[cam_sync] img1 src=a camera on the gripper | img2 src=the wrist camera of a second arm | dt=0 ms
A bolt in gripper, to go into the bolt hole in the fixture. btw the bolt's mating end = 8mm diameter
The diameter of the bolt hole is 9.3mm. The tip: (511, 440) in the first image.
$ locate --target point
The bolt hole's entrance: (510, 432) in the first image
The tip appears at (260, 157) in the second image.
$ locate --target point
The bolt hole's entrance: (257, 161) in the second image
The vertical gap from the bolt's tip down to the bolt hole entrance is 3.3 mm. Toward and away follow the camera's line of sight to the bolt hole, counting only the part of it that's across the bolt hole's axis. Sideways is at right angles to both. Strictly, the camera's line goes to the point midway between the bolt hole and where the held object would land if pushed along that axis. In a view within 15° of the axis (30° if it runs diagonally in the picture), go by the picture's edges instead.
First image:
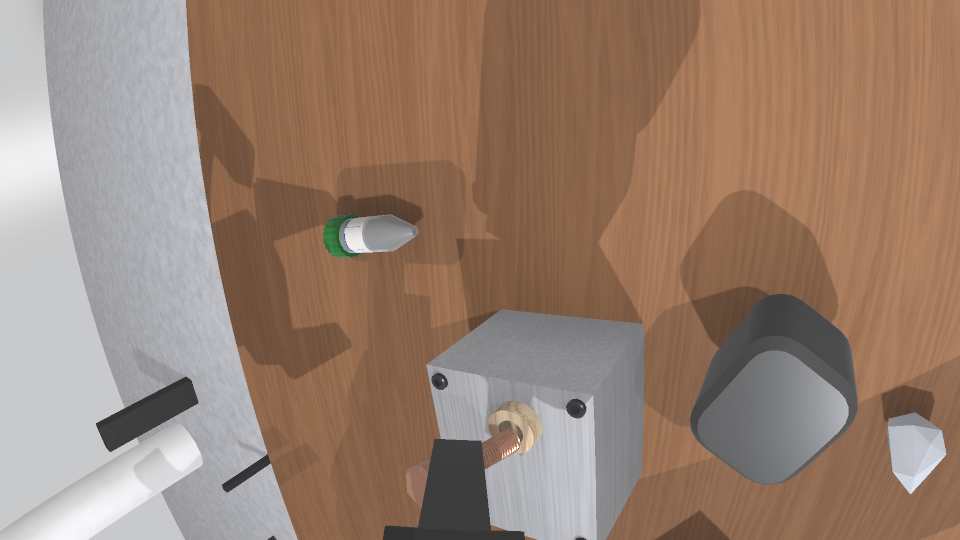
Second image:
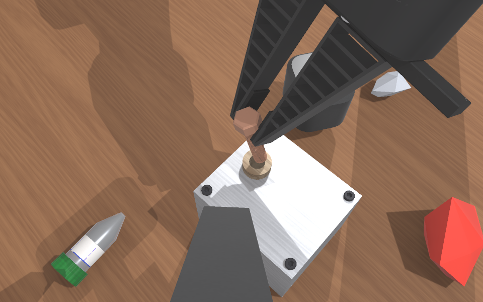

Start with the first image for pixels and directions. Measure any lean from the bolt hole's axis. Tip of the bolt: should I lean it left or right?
Left.

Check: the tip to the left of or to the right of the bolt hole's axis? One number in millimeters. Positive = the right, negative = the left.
+2

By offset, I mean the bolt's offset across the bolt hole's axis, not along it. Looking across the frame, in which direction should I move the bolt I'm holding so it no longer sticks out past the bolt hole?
To the left.

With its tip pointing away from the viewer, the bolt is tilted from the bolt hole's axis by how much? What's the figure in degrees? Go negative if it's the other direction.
+5
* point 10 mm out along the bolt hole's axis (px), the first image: (494, 449)
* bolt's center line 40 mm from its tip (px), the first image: (421, 489)
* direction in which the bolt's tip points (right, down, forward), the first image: [0.64, -0.10, 0.76]
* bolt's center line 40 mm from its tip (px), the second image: (246, 117)
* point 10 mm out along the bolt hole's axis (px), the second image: (258, 153)
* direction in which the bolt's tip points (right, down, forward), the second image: [0.21, 0.50, 0.84]
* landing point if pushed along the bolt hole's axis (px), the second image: (260, 160)
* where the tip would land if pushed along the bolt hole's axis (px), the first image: (515, 435)
